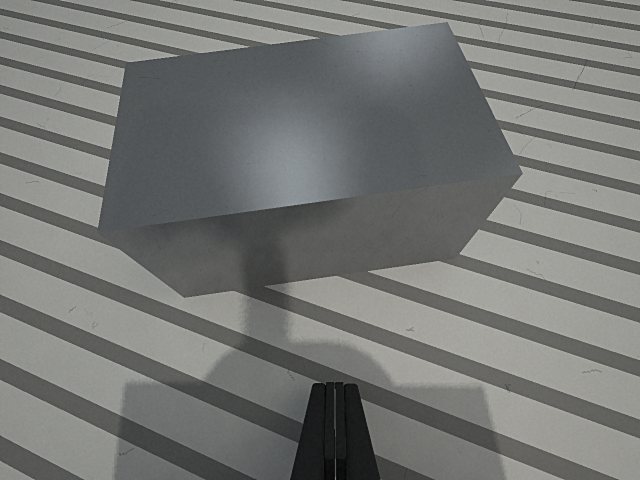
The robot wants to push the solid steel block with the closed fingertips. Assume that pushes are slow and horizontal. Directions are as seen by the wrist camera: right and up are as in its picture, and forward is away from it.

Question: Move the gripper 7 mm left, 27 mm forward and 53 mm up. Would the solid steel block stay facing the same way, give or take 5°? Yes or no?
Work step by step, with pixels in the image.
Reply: The push goes from [334, 394] to [314, 221].
In the image, it goes mostly up.
The center of mass is at [306, 169]. Projected to the push's height, it's at [309, 198].
The push's line passes through the center of mass.
Pushing up, through the center of mass, slides it with almost no turn.
Answer: Yes
